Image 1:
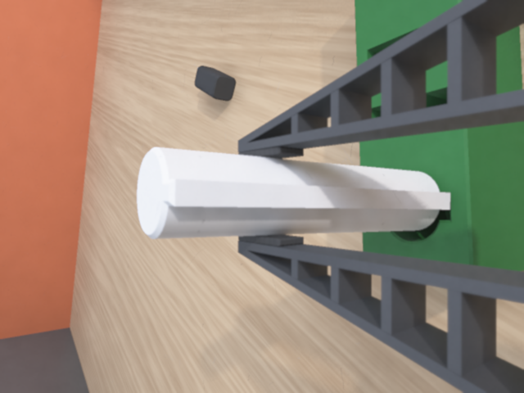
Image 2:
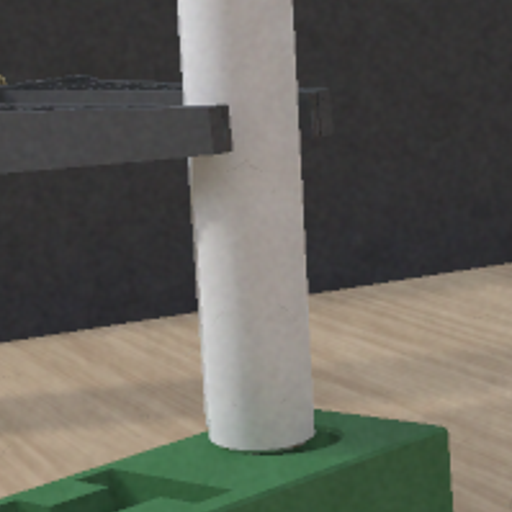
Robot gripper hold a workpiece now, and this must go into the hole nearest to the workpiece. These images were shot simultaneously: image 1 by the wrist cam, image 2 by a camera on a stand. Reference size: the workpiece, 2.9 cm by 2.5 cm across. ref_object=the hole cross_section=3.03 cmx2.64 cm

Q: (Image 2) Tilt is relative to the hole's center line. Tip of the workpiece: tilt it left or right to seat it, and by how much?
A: Right by 1.6°
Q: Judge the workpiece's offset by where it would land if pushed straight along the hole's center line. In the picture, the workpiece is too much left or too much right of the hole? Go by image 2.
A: Too much left
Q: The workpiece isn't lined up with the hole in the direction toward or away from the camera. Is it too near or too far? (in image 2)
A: Too near
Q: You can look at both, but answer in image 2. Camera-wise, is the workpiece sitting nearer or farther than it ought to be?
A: nearer
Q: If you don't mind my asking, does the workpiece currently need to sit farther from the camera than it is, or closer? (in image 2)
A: farther
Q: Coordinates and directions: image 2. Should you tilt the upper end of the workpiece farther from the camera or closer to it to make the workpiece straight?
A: farther
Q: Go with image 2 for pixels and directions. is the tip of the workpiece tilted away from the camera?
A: yes
